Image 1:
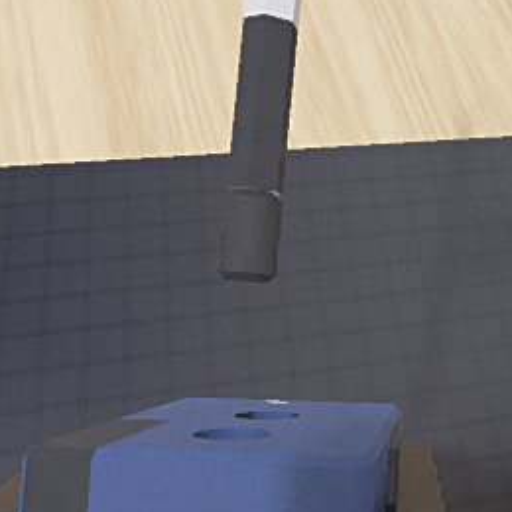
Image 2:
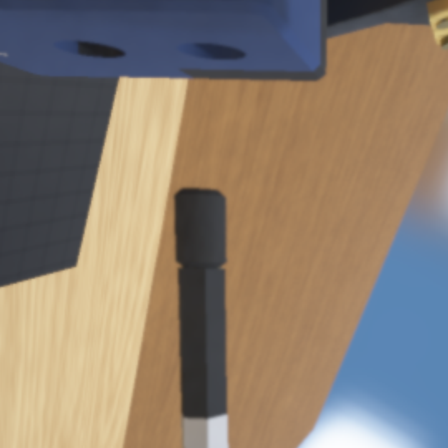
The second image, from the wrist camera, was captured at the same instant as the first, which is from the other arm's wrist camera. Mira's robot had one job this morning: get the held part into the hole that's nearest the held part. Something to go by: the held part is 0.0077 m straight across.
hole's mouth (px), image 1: (232, 434)
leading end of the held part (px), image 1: (246, 280)
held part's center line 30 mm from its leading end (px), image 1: (267, 62)
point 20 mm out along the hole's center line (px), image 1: (240, 279)
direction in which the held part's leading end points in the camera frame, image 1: [-0.08, 0.99, -0.07]
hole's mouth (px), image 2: (212, 51)
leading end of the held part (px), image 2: (200, 189)
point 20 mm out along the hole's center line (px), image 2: (214, 190)
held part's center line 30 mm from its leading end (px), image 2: (203, 380)
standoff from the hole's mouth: 19.9 mm
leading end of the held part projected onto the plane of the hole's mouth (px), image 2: (196, 51)
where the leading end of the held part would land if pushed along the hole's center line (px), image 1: (238, 431)
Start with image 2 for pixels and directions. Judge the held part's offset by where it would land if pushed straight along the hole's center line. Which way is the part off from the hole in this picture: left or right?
left
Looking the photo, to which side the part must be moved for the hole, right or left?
Right
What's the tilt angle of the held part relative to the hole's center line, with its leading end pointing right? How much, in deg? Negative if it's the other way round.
0
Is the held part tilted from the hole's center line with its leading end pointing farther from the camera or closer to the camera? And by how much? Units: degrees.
farther, 3 degrees
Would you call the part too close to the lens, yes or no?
No
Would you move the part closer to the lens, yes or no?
Yes
